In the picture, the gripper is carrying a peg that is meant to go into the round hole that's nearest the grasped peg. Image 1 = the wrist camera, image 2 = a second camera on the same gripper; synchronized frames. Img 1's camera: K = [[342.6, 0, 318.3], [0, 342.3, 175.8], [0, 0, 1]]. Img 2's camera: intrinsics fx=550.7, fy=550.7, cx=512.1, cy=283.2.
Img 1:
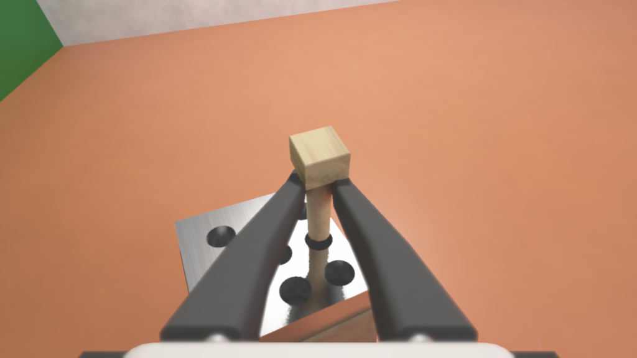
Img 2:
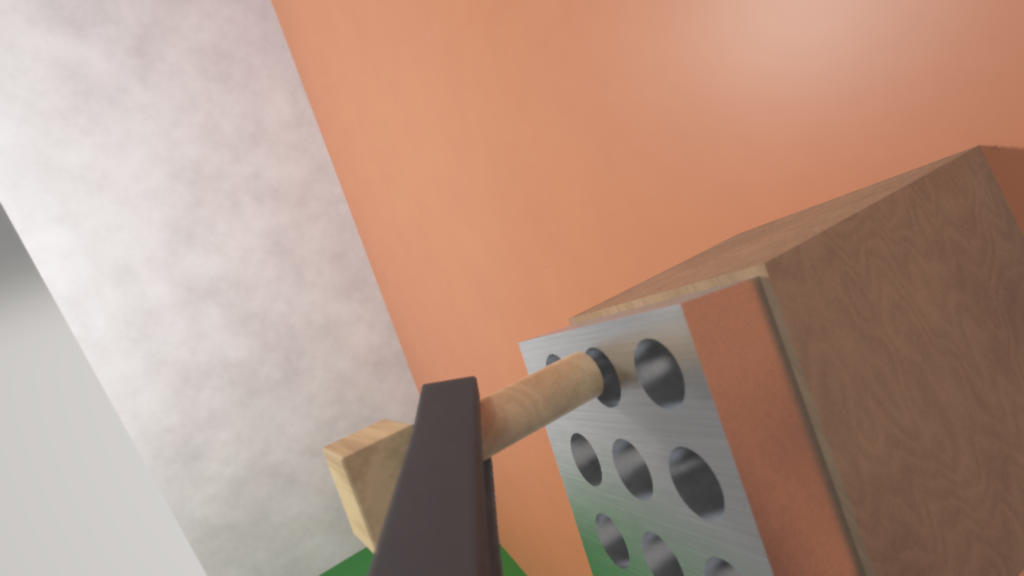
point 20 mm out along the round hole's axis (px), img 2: (538, 401)
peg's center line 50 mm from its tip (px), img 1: (318, 174)
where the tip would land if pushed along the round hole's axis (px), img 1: (318, 233)
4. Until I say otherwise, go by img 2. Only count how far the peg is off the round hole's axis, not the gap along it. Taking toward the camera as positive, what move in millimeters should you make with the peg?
3.4 mm
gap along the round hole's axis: 2.2 mm
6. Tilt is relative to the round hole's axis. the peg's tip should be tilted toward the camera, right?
yes
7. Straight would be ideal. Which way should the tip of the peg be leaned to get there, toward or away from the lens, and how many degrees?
Toward the lens, 5.7°
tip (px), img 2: (586, 374)
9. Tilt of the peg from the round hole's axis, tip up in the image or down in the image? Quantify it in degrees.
up, 5.6°
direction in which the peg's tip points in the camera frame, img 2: [0.81, -0.31, 0.50]
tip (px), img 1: (318, 231)
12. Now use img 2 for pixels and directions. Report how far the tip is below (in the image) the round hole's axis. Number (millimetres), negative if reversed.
-2.3
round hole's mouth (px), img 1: (318, 238)
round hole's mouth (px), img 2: (601, 377)
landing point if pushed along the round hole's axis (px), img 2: (592, 371)
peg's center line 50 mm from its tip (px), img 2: (429, 457)
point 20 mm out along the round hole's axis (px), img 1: (319, 215)
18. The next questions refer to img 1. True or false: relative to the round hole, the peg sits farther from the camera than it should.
True
